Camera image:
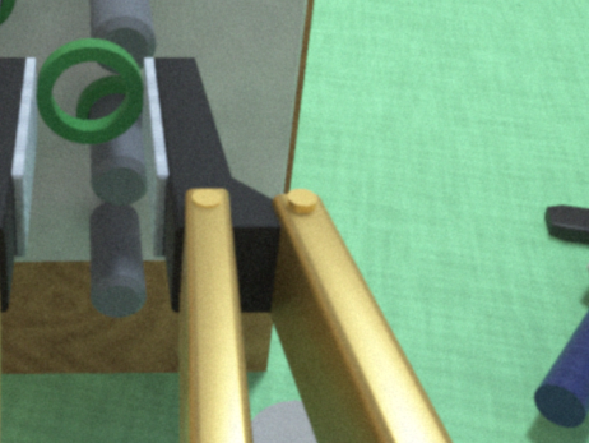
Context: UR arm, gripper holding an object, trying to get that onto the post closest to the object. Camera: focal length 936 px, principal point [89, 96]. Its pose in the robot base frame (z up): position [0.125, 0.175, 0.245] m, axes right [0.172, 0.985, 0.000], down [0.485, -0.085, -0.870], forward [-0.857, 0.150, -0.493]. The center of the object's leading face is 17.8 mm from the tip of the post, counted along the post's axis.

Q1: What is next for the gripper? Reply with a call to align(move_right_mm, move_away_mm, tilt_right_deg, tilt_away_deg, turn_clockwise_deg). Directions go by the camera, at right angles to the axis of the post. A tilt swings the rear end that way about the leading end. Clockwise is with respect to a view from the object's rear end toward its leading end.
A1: align(8.2, 0.4, -1, 3, 0)
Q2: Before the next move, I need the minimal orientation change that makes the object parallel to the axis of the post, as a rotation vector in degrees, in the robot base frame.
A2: [0, 3, -1]
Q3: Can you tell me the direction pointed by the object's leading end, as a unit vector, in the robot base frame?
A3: [-0.99, 0.14, -0.05]
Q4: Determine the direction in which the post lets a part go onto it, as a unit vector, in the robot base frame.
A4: [-0.99, 0.16, 0.00]
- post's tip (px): [123, 49]
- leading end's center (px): [89, 87]
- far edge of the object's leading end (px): [92, 133]
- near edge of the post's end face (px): [122, 27]
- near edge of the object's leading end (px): [86, 38]
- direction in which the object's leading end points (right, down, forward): [-0.03, -0.45, 0.89]
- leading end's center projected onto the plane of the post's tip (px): [88, 49]
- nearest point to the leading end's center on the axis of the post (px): [127, 86]
